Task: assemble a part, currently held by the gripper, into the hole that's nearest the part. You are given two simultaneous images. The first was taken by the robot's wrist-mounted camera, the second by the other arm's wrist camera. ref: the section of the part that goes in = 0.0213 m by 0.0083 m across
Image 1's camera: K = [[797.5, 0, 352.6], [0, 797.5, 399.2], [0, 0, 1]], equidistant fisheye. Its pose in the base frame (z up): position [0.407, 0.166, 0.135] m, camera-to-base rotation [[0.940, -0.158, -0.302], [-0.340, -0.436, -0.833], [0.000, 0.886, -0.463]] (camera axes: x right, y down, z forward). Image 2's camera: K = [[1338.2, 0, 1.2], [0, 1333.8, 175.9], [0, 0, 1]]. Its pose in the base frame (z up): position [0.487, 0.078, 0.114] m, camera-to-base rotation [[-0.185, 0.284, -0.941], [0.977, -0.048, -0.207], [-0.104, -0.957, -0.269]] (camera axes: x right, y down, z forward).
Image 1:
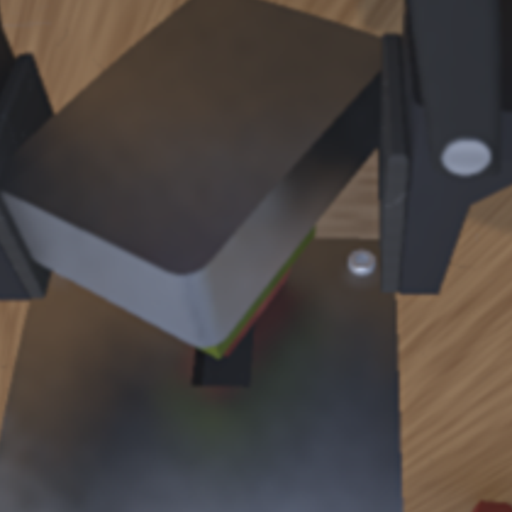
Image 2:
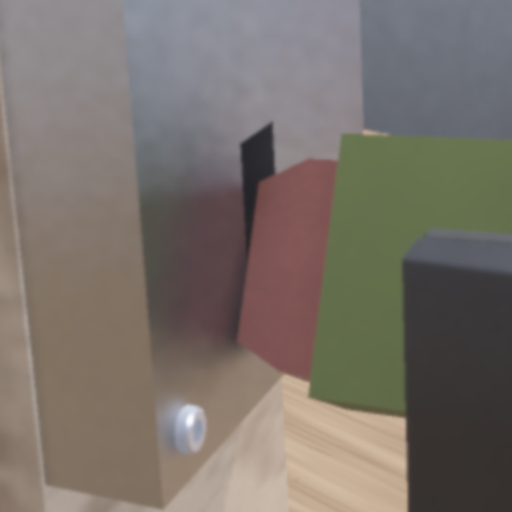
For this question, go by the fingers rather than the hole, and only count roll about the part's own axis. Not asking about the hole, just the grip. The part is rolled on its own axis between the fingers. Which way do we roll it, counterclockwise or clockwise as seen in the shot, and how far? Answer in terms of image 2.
Counterclockwise, 30°
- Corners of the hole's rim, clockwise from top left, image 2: (239, 143), (272, 120), (283, 317), (251, 349)

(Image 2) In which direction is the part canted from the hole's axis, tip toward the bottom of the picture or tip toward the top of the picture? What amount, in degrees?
0°

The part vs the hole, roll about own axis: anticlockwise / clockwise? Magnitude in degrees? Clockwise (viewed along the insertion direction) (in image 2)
30° clockwise
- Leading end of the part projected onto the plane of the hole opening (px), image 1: (240, 310)
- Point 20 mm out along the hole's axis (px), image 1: (209, 244)
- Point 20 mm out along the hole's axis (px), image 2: (461, 251)

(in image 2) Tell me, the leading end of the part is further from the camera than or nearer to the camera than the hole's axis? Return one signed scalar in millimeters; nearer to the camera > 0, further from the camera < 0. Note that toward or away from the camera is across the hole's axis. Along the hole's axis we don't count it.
1.0

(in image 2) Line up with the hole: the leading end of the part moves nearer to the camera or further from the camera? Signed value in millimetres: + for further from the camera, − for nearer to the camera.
1.0

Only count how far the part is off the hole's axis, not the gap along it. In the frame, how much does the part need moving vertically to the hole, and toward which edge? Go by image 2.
3.4 mm, toward the top edge

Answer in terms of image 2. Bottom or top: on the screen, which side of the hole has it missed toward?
bottom

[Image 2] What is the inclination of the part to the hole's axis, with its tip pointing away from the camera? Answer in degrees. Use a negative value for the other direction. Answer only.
-1
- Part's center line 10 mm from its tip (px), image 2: (355, 275)
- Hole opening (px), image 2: (262, 234)
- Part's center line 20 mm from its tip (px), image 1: (223, 227)
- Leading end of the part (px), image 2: (258, 266)
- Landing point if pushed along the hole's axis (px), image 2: (256, 266)
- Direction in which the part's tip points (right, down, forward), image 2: [-0.86, -0.05, 0.51]
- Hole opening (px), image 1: (226, 324)
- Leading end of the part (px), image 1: (240, 309)

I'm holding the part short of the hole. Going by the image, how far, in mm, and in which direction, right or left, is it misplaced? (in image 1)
2.7 mm, right

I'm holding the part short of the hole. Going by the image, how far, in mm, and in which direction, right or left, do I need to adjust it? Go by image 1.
2.7 mm, left
